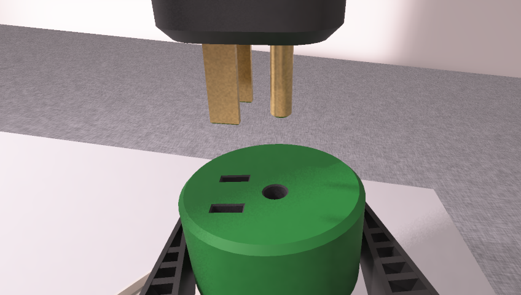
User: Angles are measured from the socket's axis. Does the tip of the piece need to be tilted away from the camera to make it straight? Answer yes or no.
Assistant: no

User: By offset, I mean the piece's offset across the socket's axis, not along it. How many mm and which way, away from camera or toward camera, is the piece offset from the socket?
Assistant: 2.2 mm away from the camera.

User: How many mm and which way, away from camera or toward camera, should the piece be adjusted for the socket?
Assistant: 2.2 mm toward the camera.

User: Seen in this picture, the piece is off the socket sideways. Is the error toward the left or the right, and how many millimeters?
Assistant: Toward the right, 2.6 mm

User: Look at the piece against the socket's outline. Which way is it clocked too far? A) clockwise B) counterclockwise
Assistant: A

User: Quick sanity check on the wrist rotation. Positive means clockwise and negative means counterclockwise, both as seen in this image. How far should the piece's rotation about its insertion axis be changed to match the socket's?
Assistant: -7°

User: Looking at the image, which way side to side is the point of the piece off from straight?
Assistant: Left

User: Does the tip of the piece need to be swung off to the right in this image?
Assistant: Yes.

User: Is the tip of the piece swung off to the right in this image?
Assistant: No.
